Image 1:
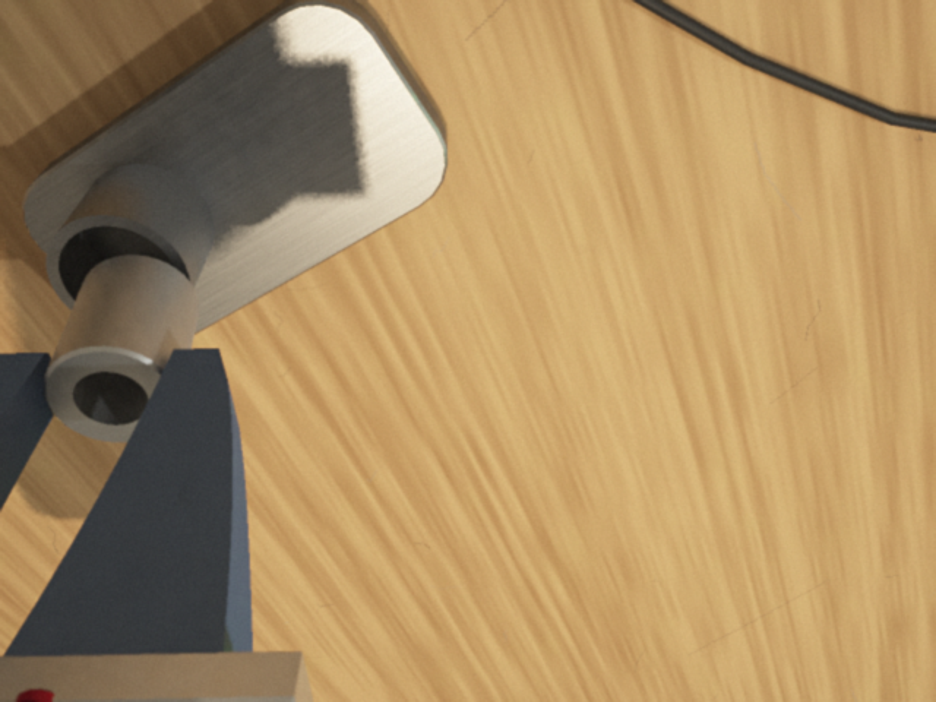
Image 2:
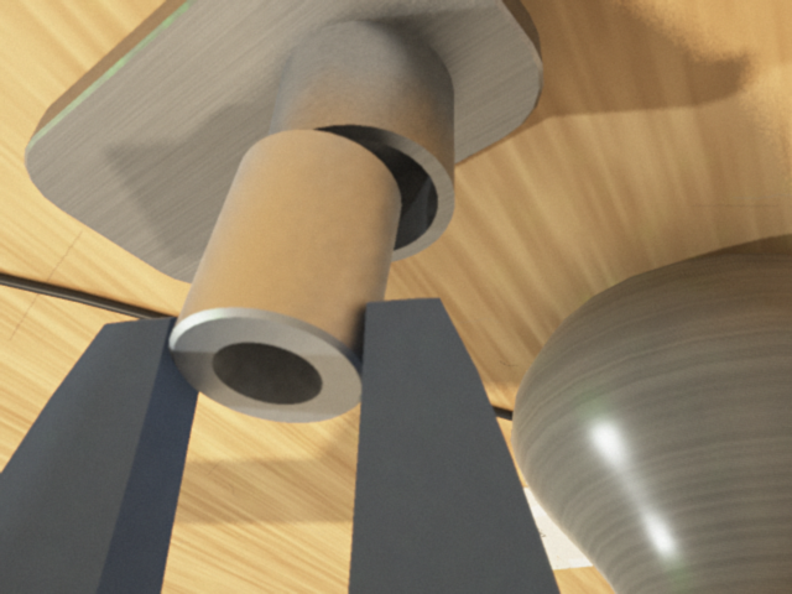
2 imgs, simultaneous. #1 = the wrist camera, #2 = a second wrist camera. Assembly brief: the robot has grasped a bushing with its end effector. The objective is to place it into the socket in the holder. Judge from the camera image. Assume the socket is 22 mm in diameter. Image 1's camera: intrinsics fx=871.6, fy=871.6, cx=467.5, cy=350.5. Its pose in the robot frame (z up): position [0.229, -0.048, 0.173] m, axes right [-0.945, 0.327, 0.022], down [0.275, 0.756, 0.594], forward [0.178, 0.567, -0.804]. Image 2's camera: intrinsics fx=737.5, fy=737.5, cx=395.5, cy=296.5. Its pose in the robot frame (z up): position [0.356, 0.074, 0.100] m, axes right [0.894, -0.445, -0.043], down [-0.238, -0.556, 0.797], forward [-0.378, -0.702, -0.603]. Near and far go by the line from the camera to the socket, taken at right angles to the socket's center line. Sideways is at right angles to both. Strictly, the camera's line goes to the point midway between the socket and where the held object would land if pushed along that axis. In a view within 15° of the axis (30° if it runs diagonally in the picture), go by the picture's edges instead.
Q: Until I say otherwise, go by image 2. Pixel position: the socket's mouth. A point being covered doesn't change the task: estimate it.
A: x=356, y=202
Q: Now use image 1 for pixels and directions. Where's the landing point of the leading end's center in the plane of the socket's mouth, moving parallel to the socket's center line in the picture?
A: x=144, y=295
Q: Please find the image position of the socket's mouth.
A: x=119, y=277
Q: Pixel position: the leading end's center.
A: x=141, y=302
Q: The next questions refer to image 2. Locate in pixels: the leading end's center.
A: x=319, y=196
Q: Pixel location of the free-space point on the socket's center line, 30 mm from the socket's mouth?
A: x=335, y=399
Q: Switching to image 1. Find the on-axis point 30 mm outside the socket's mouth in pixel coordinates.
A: x=63, y=375
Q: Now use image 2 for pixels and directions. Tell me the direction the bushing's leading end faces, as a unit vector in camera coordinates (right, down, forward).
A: [0.13, -0.77, 0.62]
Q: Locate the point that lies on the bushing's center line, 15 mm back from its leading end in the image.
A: x=293, y=285
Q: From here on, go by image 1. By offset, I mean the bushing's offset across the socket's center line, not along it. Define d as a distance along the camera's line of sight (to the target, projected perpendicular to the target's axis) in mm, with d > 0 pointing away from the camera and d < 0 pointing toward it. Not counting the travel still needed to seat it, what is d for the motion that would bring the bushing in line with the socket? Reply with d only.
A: -1.1
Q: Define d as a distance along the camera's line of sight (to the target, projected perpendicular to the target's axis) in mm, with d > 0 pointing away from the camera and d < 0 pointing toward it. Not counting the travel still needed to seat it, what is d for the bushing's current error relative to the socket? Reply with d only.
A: 1.1
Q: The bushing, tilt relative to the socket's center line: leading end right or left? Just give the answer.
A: Left
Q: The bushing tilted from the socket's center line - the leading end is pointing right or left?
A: Left
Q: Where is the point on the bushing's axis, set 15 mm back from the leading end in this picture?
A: x=125, y=352
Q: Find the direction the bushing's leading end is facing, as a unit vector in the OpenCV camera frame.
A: [-0.11, -0.62, 0.77]
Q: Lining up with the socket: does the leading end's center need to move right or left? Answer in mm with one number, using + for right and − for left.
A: -5.5
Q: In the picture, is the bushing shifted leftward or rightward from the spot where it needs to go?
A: It's shifted rightward.
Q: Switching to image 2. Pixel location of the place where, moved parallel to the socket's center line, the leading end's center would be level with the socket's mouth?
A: x=321, y=182
